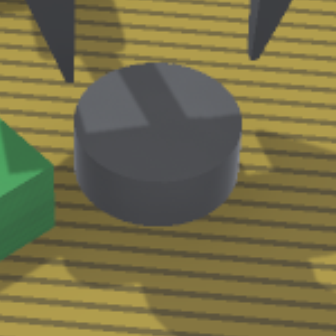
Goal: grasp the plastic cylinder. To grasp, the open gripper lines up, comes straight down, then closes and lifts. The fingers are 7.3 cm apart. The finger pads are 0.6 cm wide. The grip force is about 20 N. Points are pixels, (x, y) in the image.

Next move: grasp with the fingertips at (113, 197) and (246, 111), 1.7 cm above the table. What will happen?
It's held firmly, and lifts cleanly.
